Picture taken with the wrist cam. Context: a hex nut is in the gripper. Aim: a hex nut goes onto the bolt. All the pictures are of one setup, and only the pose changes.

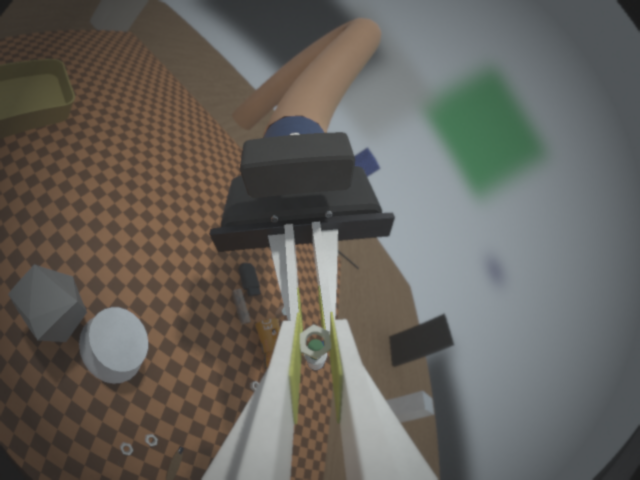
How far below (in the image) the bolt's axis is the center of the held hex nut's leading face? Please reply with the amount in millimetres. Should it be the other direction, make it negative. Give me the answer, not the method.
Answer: 0.0

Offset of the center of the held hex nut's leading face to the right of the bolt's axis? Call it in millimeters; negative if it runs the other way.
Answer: 0.0

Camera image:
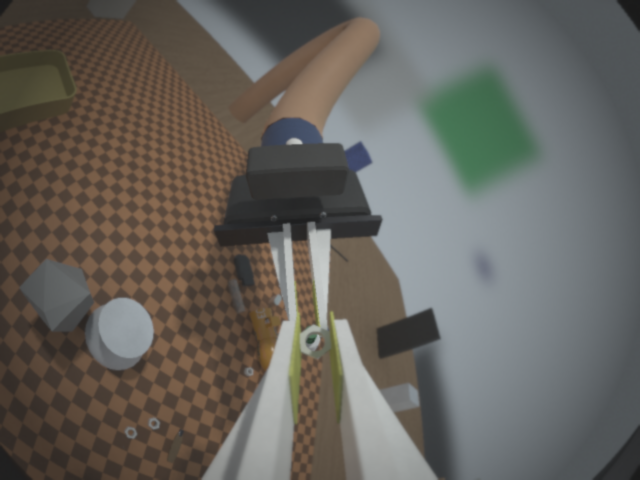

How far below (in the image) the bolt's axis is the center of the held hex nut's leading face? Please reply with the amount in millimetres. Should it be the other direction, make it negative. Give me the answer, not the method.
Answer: 8.2

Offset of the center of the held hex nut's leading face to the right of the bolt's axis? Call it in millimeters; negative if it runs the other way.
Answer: 0.6

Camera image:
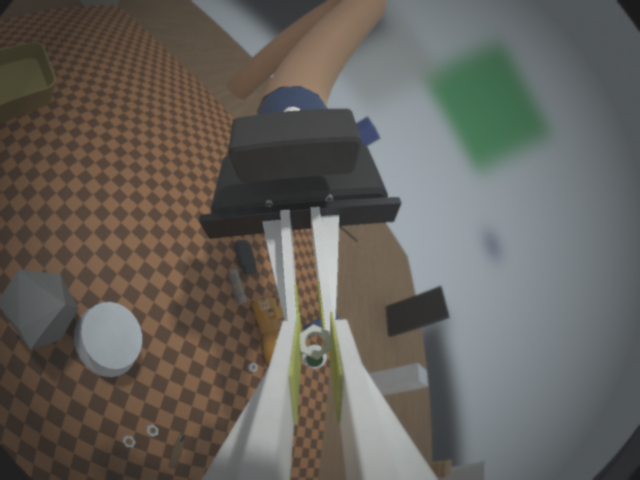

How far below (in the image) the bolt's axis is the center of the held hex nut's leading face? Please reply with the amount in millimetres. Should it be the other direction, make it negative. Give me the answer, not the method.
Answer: -5.3

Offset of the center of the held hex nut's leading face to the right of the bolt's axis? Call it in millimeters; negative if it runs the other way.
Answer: 0.2

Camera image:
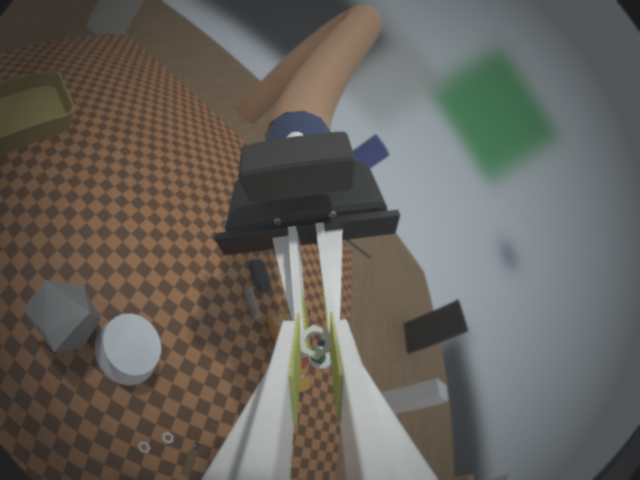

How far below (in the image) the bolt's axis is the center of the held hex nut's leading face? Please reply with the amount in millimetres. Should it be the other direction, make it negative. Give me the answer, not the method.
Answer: -3.2

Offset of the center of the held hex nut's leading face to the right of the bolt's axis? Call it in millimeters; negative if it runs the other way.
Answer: 0.1

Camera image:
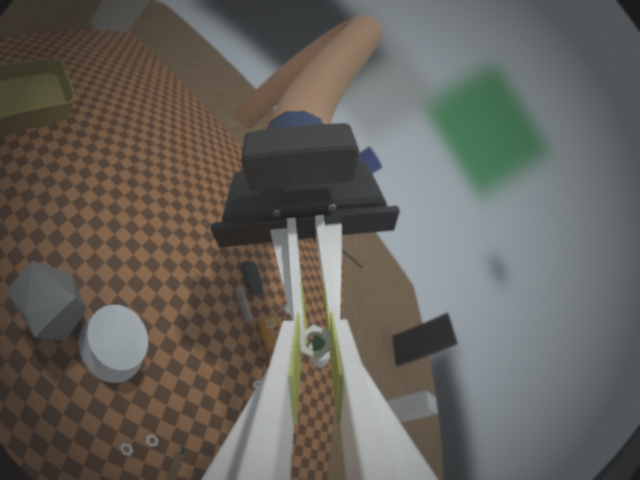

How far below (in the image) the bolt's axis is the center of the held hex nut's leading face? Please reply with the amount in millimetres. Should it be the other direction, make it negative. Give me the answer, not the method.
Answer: 1.0

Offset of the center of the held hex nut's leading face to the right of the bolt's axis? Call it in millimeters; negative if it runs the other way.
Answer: -1.6

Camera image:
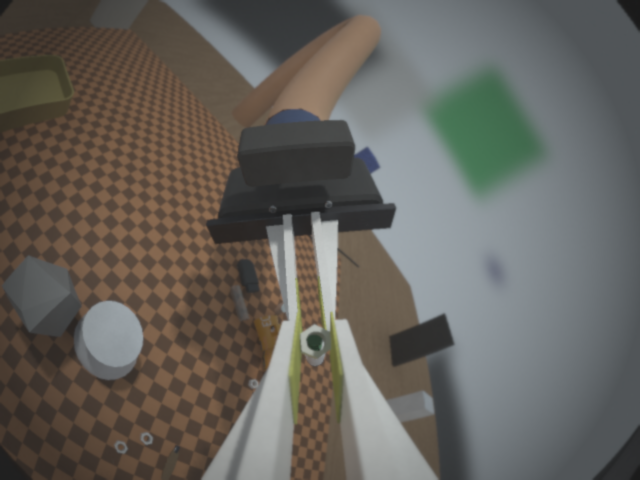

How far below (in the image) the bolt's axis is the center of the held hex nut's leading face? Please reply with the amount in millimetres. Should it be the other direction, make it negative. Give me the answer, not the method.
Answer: 2.3

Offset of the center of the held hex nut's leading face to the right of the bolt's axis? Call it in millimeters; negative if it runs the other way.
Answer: 0.0

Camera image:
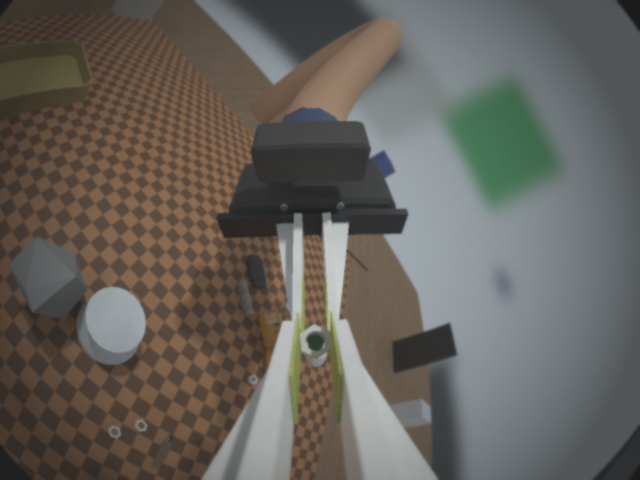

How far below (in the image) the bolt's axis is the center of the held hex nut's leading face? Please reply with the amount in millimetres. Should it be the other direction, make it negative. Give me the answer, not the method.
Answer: 1.5

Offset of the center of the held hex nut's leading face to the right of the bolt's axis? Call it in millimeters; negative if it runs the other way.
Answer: -0.2

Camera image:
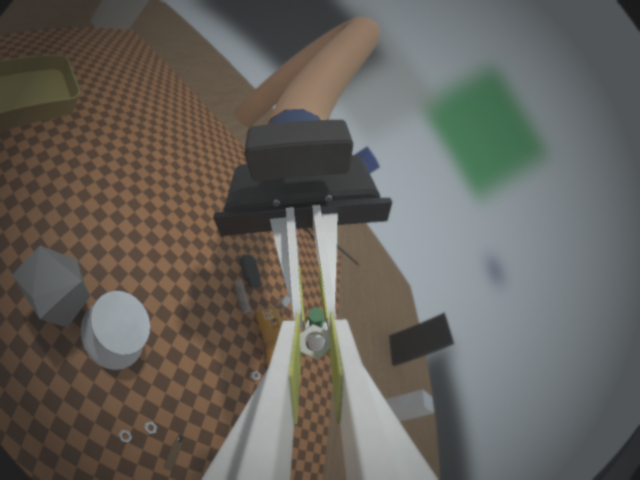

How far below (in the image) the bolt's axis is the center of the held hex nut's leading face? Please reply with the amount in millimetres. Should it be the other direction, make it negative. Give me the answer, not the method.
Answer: 12.1

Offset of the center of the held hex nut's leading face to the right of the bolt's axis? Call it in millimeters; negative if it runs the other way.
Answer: -0.1
